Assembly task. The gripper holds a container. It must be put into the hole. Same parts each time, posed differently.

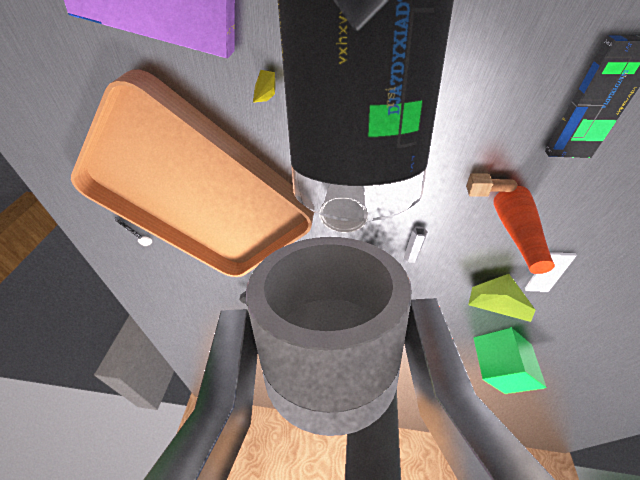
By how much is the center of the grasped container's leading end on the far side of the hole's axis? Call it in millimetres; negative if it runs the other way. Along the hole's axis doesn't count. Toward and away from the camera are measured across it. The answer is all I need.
-0.7
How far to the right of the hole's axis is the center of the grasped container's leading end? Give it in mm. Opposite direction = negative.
8.3
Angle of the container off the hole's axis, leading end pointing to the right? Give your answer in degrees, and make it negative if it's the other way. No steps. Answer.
0
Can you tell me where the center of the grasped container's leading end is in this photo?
(356, 194)

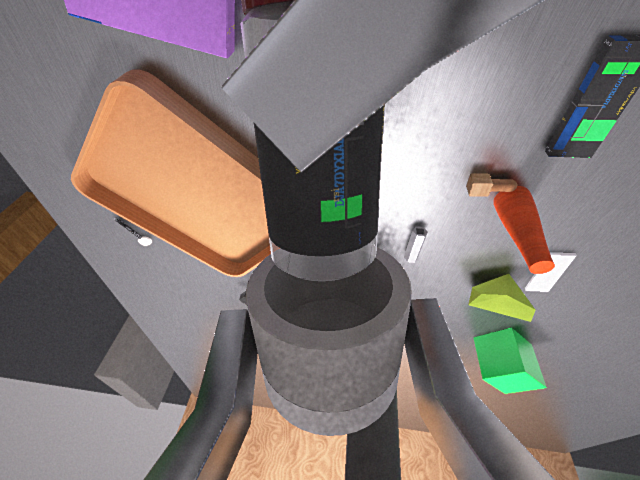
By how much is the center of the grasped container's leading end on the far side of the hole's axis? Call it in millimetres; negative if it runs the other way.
4.4
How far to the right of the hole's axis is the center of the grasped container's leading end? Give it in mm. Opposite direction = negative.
-1.0
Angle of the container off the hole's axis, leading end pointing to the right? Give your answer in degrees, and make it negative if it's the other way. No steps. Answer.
0
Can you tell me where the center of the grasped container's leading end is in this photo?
(323, 253)

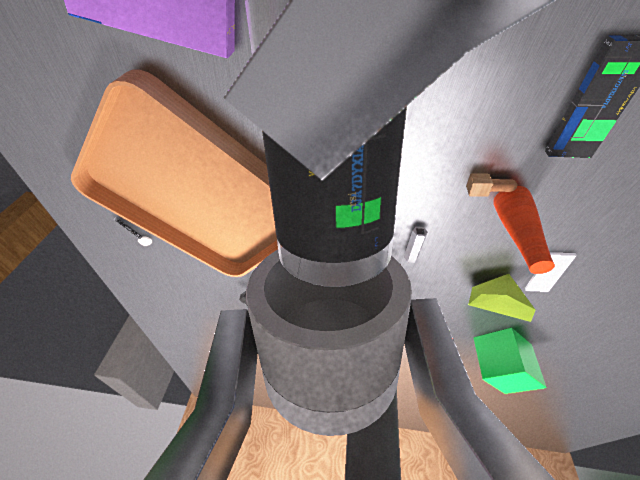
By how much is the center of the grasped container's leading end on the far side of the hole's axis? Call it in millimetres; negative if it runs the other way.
-0.3
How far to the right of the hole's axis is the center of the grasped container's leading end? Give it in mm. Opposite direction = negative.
2.3
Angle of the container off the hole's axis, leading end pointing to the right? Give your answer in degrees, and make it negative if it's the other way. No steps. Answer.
0
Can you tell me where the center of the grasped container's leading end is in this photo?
(334, 254)

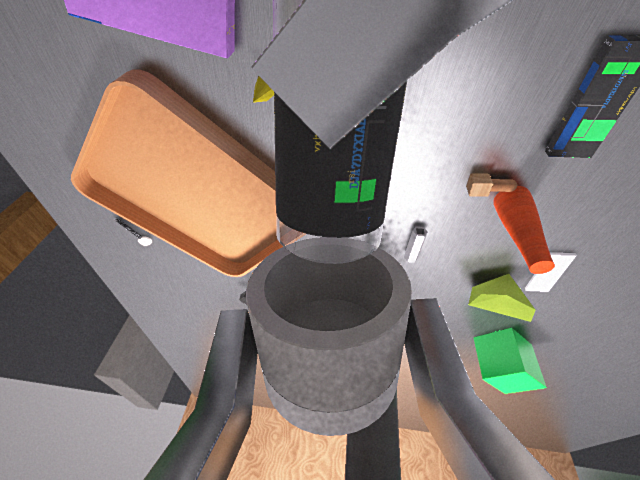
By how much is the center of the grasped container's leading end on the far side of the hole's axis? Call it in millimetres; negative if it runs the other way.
7.8
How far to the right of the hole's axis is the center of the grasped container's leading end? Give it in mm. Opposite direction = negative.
0.5
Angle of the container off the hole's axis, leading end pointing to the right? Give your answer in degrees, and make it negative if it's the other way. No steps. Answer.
-5
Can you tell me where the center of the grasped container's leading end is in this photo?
(328, 238)
